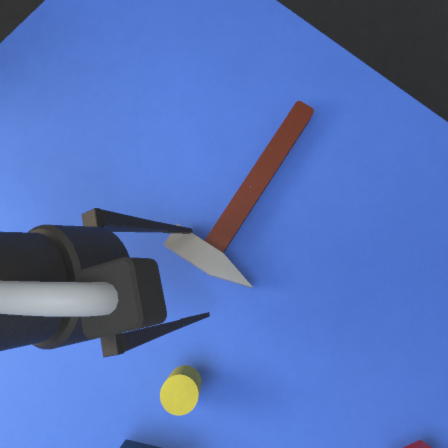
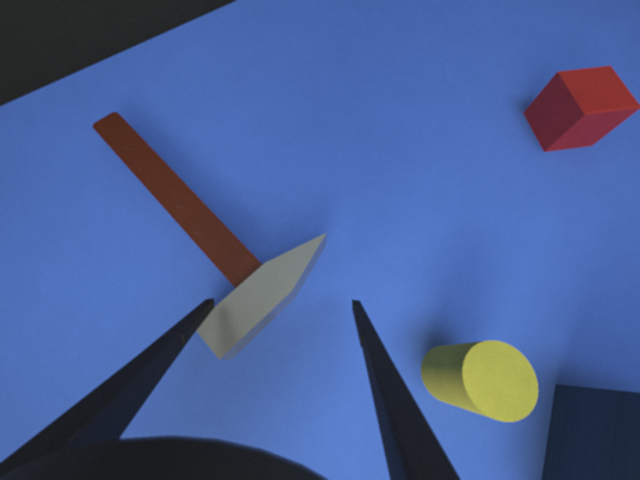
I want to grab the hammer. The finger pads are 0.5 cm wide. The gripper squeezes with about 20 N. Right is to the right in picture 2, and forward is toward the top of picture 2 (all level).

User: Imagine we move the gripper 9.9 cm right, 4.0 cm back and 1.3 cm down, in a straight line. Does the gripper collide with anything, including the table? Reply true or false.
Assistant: true
